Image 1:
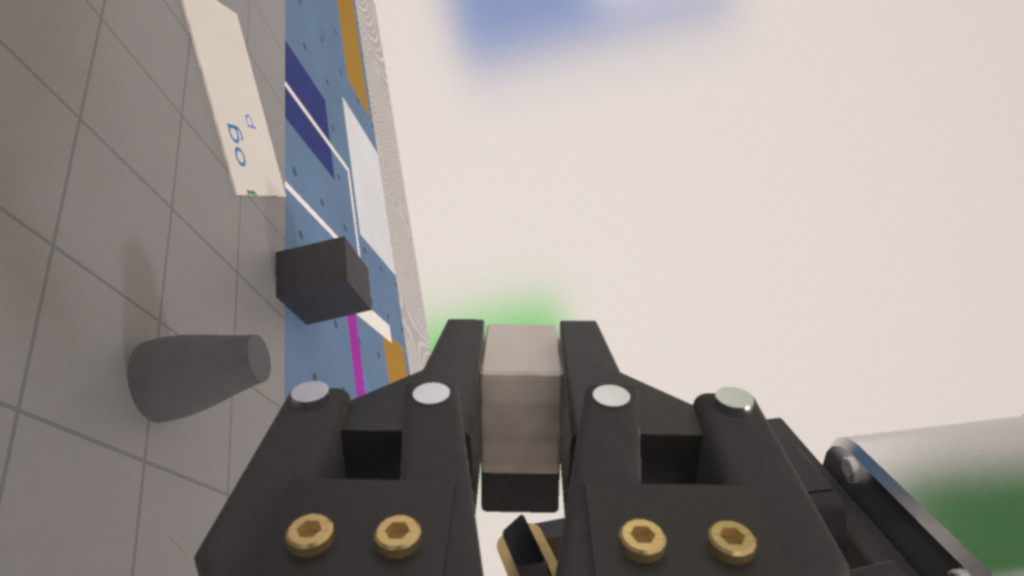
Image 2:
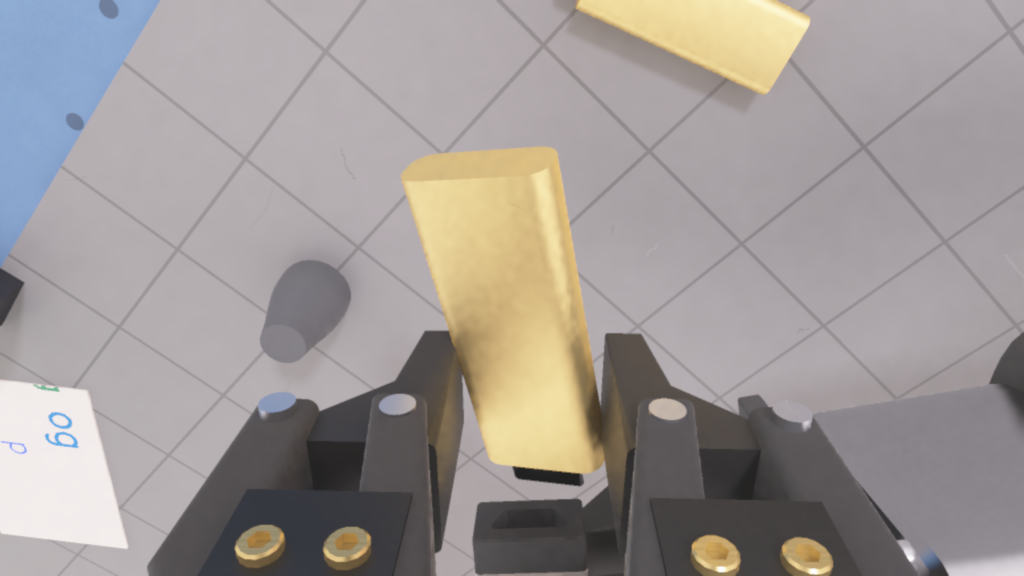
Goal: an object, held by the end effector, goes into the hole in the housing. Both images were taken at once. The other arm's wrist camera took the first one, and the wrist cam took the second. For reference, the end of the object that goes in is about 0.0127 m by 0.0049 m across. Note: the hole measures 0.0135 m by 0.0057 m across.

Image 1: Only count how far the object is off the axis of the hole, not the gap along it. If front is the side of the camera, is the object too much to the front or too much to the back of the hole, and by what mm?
Too much to the front, 5 mm.

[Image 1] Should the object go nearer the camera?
No

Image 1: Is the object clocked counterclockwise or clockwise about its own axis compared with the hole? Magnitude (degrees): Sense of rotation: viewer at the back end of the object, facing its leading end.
clockwise, 18 degrees

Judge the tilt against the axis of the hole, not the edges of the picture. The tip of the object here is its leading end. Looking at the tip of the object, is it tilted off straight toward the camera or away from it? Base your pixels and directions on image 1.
Toward

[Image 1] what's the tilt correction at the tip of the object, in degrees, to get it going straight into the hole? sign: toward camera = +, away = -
-7°

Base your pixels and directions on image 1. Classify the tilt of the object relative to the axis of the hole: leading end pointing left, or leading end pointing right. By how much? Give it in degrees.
left, 18 degrees

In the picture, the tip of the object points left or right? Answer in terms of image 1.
left

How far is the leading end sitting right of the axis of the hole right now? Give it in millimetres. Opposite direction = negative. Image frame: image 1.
0
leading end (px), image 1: [521, 542]
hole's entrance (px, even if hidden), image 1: [520, 477]
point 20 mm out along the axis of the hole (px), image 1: [519, 574]
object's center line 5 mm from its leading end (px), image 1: [529, 563]
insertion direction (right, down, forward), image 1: [0.01, -0.95, -0.30]
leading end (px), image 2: [552, 472]
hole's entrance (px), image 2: [529, 518]
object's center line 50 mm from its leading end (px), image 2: [492, 228]
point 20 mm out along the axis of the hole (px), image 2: [522, 418]
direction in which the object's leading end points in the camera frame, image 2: [0.19, 0.82, 0.54]
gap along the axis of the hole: 9 mm
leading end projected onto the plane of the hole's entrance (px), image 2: [554, 518]
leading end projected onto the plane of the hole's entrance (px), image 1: [521, 493]
